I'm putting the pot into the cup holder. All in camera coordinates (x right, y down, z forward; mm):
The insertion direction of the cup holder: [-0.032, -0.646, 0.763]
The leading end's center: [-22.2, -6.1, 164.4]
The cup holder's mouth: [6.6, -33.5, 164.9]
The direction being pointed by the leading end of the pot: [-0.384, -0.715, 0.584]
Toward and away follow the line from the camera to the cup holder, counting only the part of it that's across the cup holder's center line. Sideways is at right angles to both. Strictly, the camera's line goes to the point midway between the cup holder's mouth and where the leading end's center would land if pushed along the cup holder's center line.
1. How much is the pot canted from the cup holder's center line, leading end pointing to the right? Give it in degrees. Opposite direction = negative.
-21.1
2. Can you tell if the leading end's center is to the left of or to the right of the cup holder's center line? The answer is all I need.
Left
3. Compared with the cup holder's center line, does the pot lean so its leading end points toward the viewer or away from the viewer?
Toward
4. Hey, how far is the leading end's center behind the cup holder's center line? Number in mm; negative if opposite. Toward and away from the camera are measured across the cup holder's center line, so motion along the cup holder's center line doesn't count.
22
